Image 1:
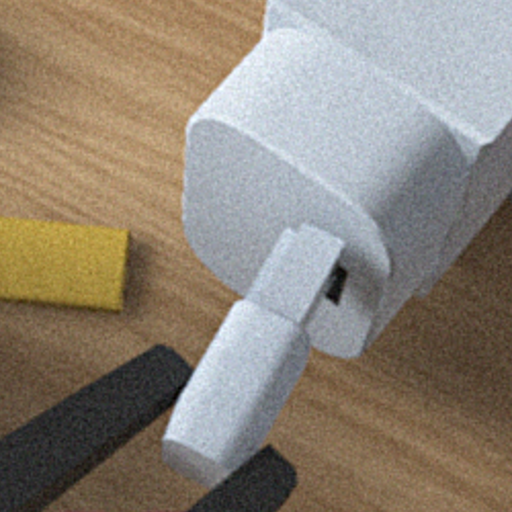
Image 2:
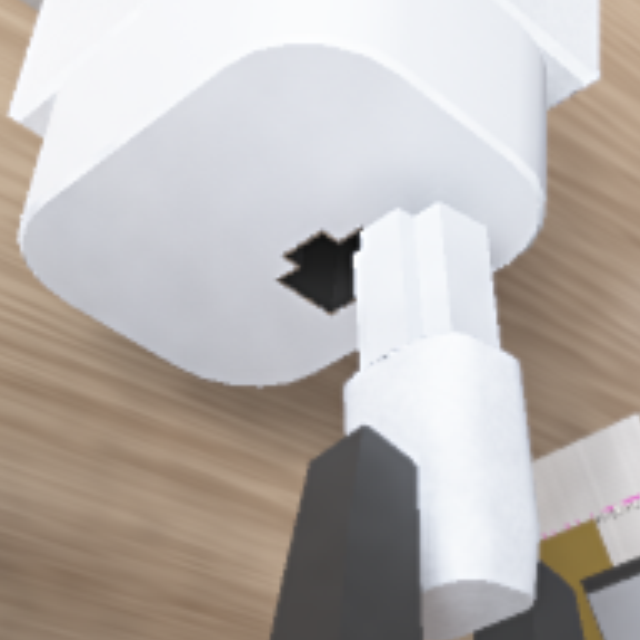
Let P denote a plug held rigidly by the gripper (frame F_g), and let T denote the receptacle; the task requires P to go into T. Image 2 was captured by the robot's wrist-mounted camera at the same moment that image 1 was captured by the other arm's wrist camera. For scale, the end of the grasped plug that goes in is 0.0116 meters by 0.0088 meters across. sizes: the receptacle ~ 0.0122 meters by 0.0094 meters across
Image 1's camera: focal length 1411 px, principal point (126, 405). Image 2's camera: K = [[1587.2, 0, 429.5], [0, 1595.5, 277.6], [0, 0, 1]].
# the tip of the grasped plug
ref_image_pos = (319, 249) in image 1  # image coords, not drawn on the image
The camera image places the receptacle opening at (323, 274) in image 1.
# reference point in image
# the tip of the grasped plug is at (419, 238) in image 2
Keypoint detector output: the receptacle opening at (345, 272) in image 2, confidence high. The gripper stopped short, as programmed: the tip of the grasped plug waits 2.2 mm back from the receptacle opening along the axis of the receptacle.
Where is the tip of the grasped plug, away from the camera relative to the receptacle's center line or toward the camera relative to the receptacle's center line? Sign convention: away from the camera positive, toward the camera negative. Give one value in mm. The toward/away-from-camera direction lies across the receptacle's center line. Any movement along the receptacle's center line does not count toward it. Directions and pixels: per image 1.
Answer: -11
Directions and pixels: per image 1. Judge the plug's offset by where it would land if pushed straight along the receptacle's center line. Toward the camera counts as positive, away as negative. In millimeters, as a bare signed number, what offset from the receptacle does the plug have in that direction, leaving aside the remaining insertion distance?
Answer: 11
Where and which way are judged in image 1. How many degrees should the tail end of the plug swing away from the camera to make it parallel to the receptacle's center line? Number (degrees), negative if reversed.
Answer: 3
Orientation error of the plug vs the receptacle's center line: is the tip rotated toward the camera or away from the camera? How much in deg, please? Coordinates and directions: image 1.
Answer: Away, 3°
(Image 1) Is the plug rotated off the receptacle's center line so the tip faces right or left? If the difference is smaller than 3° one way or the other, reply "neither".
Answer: Left
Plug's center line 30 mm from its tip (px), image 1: (222, 420)
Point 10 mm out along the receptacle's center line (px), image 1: (283, 321)
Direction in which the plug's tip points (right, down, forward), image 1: [0.49, -0.82, 0.31]
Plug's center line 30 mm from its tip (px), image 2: (444, 526)
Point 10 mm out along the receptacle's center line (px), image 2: (336, 351)
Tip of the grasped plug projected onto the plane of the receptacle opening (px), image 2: (420, 221)
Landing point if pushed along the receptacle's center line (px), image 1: (328, 238)
